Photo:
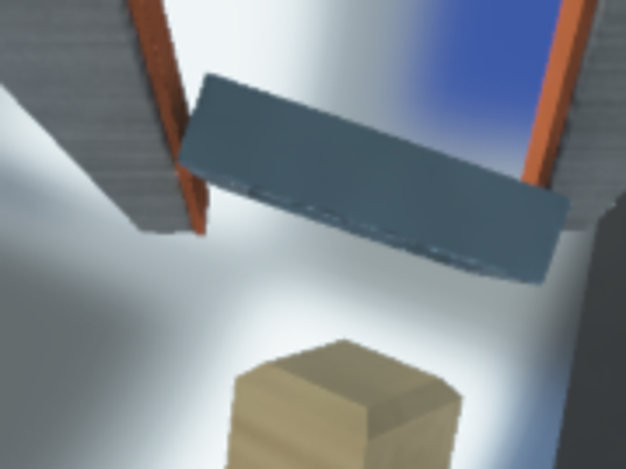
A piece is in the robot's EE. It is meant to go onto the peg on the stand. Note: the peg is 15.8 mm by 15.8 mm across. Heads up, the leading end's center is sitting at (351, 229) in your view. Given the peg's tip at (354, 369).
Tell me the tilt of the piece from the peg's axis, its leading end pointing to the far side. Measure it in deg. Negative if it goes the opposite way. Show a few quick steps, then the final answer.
If it were straight, the piece would be seen about 77° from end-on
It's seen about 92° from end-on
Its tail end leans 92 - 77 = 15° to the far side, so its leading end points to the near side
Answer: -15
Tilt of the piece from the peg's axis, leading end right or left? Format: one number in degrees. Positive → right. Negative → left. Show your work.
Leading end at (351, 229)
10 mm back along its center line: (385, 128)
If it were straight, that would be at (367, 123)
The difference has a component of 18.5 px right
At about 10.73 px/mm, that's 18.5 / 10.73 = 1.7 mm
Its tail end leans asin(1.7 / 10) = 10° that way, so its leading end points left
Answer: -10
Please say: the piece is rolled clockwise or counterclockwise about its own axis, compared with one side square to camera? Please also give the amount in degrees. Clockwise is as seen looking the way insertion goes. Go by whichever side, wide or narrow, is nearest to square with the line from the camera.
3 degrees counterclockwise
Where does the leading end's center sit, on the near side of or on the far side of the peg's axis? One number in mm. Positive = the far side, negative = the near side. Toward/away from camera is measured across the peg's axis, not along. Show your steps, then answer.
Leading end at (351, 229), peg at (354, 369)
Gap along the axis ≈ 12.4 mm
Pushed straight on, it lands at (334, 350)
Its miss has a component of 16.1 px to the far side
Scale that way ≈ 3.69 px/mm
Offset = 16.1 / 3.69 = 4.4 mm
Answer: 4.4
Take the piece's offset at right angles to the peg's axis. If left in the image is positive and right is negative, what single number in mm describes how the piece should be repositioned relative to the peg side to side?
-2.2 mm
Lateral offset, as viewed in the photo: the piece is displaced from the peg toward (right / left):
Left
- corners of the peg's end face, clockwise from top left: (264, 361), (345, 337), (442, 377), (366, 408)
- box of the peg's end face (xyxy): [264, 337, 442, 408]
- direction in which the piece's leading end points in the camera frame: [-0.32, 0.95, 0.05]
